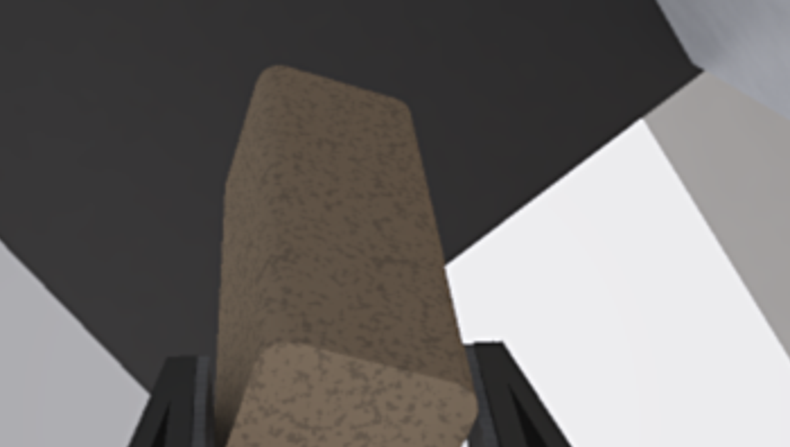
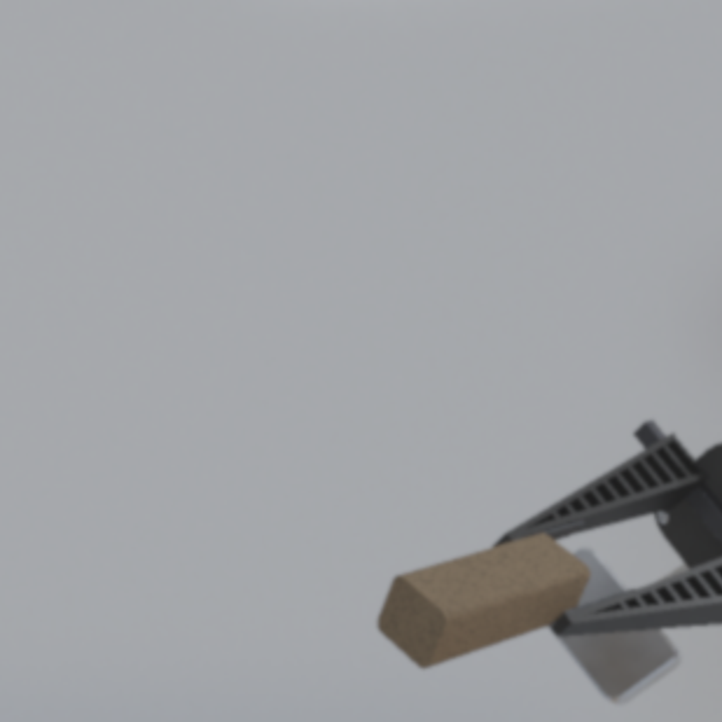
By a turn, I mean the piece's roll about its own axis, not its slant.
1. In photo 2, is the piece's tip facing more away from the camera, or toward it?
Toward
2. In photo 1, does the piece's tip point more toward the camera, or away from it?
Away
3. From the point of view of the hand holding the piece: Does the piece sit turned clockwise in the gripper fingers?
Yes
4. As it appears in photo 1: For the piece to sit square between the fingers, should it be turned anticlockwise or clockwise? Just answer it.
Anticlockwise
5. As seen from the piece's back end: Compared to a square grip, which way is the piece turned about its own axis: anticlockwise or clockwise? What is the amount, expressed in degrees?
19.7° clockwise
